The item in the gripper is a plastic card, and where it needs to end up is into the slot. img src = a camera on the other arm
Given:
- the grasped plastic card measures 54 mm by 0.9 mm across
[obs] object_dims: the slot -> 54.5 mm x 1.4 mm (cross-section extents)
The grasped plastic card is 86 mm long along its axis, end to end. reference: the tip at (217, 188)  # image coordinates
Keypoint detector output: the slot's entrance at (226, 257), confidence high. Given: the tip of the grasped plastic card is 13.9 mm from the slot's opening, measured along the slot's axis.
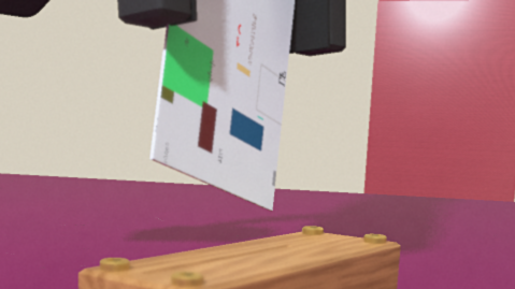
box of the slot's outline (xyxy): [146, 245, 289, 273]
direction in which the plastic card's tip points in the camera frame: [-0.11, 0.99, -0.08]
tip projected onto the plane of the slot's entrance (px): (216, 237)
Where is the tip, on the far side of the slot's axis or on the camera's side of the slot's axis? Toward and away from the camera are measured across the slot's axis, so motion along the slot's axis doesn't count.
far side
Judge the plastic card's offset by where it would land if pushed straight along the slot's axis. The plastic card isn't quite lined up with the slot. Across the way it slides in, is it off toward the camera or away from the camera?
away
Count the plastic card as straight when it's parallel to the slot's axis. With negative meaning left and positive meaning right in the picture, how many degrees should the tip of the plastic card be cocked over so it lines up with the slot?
5°
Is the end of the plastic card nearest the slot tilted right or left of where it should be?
left
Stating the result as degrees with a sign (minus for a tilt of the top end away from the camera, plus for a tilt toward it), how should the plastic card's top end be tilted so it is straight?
+19°
